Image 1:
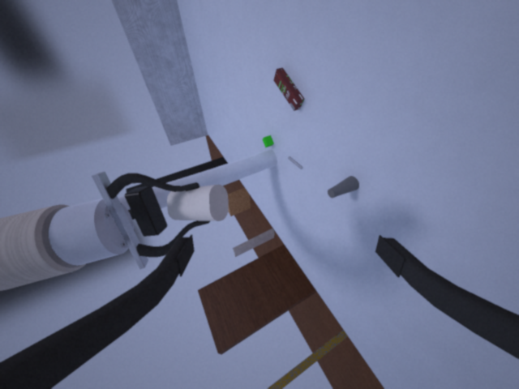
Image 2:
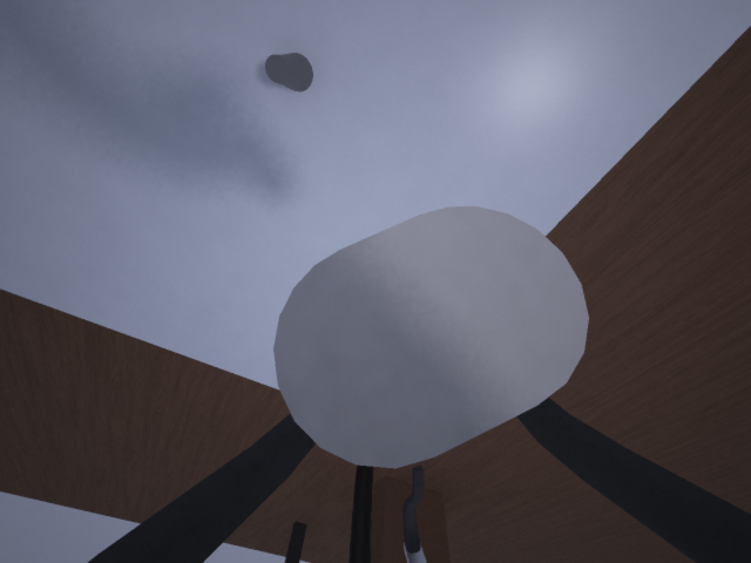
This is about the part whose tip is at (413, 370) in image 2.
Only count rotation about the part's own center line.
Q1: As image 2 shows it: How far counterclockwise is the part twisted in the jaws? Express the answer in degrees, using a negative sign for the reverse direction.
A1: 24
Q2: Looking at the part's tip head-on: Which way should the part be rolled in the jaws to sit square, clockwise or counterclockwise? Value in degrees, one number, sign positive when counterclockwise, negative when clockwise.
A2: 24
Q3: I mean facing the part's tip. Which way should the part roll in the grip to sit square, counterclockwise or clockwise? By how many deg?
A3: counterclockwise, 24°
